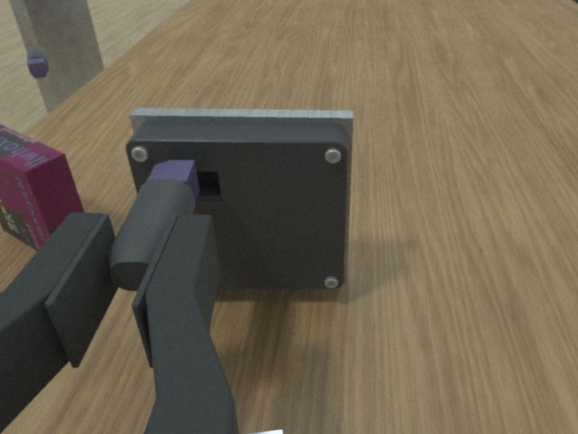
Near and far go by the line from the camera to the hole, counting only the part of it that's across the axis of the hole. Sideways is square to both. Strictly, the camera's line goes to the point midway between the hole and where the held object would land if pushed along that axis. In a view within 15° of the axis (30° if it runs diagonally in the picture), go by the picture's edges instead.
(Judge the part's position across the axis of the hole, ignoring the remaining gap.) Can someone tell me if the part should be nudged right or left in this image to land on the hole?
It should be nudged right.
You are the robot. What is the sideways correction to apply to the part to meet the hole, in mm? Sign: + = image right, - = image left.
+9.2 mm
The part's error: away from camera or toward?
Toward the camera.
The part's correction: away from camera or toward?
Away from the camera.
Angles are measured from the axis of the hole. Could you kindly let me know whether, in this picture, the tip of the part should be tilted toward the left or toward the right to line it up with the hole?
The tip should be tilted toward the right.
